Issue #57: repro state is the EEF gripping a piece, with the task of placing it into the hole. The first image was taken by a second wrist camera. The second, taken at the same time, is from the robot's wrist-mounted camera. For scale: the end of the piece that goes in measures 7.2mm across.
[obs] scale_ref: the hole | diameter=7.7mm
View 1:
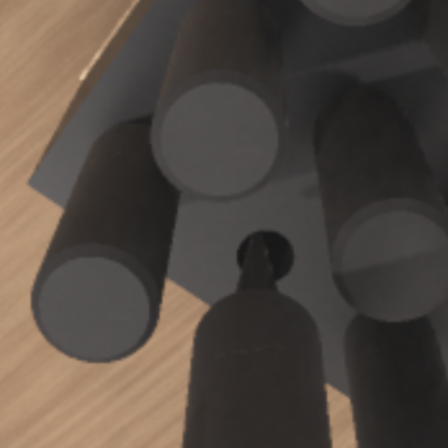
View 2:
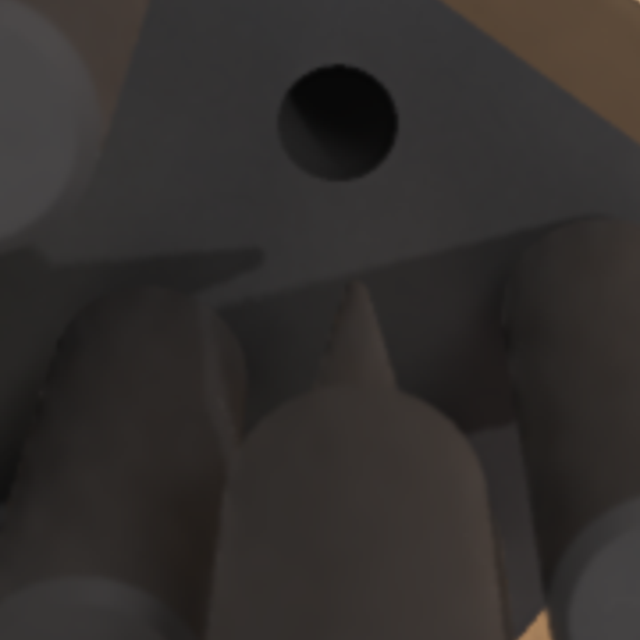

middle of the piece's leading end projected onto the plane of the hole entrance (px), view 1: (257, 205)
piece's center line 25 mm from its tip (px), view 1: (257, 320)
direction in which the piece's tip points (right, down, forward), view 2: [0.00, -0.36, 0.93]
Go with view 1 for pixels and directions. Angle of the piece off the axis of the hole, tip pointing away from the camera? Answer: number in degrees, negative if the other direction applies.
0
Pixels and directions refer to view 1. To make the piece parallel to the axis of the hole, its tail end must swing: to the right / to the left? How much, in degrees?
0°
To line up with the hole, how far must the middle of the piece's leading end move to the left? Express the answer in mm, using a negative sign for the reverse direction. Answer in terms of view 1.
-1.1
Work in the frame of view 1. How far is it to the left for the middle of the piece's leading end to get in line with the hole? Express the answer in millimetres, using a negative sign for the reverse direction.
-1.1
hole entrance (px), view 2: (337, 123)
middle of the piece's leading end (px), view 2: (355, 292)
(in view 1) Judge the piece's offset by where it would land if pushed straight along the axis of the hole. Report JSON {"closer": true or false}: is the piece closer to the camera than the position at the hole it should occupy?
{"closer": true}
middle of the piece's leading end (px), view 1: (257, 236)
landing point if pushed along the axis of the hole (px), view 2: (355, 232)
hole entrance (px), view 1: (265, 256)
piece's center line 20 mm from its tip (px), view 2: (355, 416)
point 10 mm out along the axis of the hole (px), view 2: (336, 168)
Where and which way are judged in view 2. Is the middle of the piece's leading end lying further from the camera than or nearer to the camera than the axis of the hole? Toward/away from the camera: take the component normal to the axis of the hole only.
further
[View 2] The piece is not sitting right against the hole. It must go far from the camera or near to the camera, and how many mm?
Near to the camera, by 7.3 mm.
